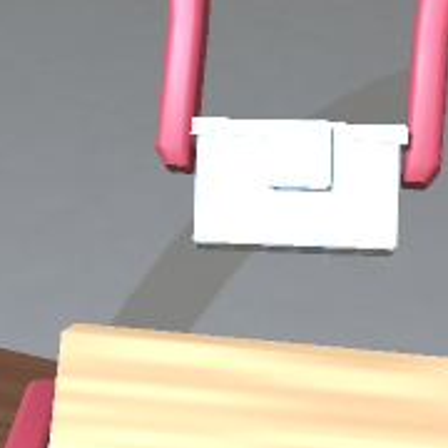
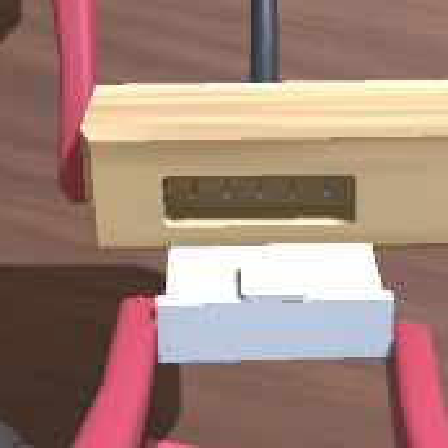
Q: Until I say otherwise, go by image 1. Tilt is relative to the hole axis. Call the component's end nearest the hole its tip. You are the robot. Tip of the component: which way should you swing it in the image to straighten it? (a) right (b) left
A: b
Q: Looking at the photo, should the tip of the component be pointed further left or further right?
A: It should be pointed further left.
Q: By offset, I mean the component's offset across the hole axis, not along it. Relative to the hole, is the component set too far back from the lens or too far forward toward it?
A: Too far back from the lens, 2.9 mm.
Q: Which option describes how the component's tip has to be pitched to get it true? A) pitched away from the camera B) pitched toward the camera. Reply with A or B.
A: B
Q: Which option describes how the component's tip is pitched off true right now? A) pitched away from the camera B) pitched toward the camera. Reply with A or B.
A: A
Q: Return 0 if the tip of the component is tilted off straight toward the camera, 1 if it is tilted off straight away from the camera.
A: 1
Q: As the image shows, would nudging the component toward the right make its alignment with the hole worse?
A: No
